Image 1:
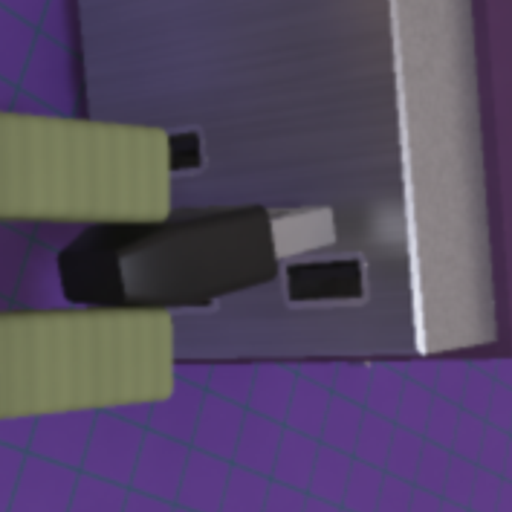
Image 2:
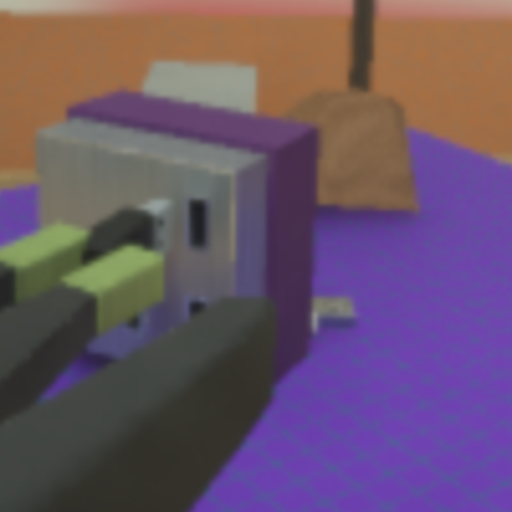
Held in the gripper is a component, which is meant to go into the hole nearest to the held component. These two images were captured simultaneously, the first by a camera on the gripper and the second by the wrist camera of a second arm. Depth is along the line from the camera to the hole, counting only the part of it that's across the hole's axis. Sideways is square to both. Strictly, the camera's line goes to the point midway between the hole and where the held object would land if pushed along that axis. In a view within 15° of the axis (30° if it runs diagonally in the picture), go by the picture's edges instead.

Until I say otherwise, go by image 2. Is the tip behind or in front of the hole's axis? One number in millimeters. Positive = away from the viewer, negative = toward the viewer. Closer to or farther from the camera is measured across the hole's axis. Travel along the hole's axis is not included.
5.8

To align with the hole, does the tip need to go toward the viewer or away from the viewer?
toward

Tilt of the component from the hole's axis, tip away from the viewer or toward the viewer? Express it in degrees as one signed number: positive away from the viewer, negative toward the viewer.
7

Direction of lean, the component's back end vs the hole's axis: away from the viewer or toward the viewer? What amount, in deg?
toward, 7°

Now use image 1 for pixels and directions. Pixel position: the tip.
(296, 225)

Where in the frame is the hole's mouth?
(324, 280)

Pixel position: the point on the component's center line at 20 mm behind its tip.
(175, 256)

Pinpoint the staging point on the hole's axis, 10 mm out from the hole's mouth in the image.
(266, 286)

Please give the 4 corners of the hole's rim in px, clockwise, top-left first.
(286, 264), (360, 258), (363, 297), (289, 301)

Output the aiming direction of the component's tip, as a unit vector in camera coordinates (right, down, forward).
[0.51, -0.22, 0.83]

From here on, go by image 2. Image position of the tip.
(162, 223)

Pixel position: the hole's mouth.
(197, 223)

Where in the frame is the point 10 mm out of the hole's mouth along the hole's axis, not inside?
(174, 237)

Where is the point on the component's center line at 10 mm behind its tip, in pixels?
(143, 237)

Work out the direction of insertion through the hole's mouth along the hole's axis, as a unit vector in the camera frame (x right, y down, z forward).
[0.34, -0.30, 0.89]

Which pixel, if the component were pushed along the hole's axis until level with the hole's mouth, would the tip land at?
(172, 218)

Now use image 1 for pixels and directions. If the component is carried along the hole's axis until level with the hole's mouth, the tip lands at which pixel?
(318, 224)

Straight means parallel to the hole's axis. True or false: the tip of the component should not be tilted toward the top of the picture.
True

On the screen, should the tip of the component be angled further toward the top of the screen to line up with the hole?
No

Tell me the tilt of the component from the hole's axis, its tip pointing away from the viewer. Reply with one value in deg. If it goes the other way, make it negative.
1
